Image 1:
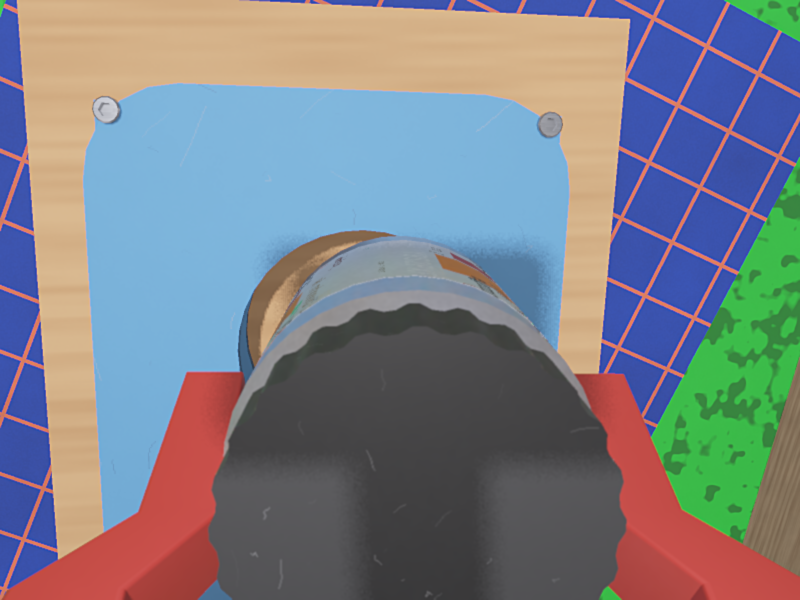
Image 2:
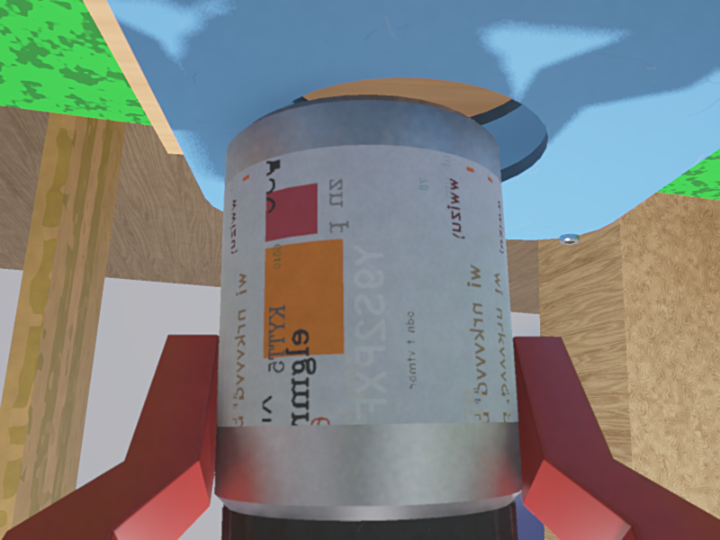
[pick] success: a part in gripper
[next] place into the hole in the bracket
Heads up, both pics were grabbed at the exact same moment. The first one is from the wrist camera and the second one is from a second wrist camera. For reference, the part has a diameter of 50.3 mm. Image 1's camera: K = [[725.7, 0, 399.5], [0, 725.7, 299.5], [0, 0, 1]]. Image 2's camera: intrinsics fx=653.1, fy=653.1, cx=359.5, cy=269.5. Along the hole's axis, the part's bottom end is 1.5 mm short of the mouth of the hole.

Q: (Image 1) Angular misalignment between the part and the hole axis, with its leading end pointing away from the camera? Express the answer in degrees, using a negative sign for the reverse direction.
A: 1
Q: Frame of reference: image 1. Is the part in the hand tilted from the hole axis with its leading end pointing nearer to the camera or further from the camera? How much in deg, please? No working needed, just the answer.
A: 1° further
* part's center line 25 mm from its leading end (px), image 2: [364, 284]
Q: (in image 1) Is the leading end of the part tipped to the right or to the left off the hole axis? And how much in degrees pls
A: 3° right
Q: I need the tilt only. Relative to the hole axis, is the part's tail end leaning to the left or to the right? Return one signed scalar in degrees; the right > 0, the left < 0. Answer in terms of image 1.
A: -3
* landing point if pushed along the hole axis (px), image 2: [362, 147]
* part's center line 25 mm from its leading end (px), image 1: [403, 390]
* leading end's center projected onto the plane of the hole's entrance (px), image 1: [398, 350]
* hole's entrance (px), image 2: [404, 149]
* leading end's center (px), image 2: [362, 154]
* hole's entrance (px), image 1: [361, 351]
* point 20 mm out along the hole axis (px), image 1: [365, 380]
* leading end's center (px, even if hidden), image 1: [398, 352]
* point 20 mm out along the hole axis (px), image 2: [401, 251]
